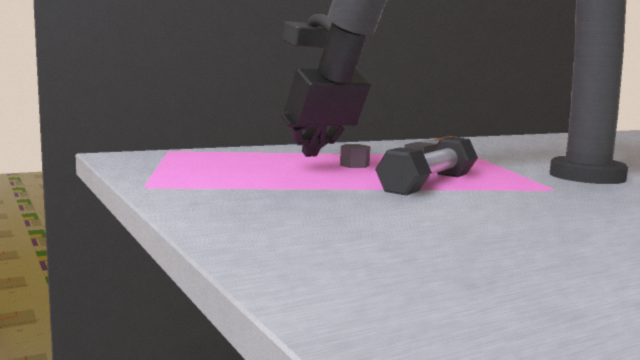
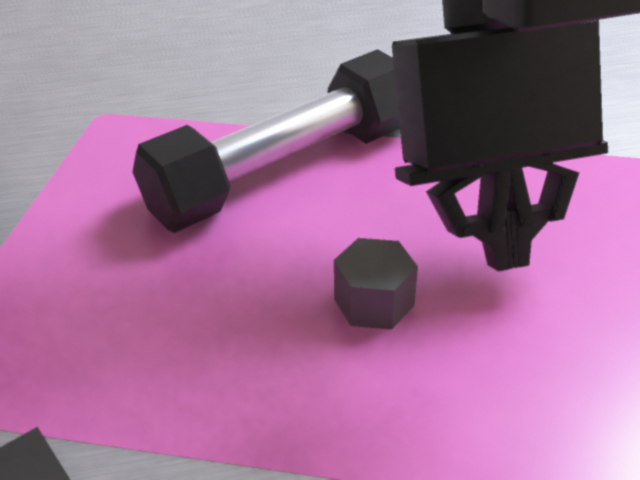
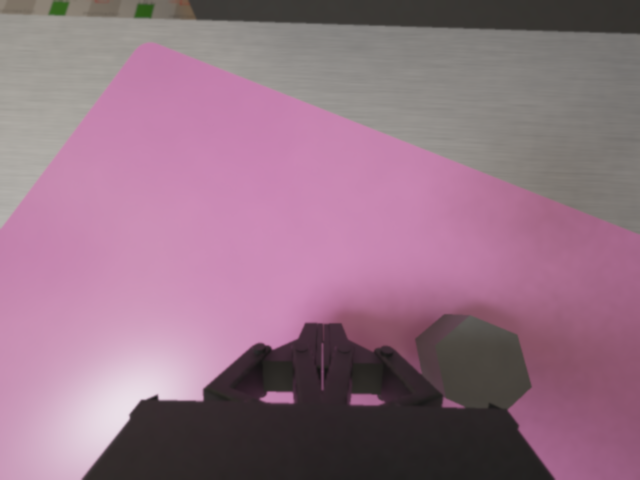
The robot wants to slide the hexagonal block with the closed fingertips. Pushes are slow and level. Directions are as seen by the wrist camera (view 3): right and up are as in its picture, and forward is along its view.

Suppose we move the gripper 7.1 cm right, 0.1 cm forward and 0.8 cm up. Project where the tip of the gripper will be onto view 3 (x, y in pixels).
(483, 317)

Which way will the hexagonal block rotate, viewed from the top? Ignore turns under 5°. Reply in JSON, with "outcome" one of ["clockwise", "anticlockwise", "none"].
{"outcome": "clockwise"}

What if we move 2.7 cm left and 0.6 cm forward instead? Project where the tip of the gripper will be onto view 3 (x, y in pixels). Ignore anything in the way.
(263, 331)

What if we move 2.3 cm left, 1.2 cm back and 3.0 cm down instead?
(265, 420)
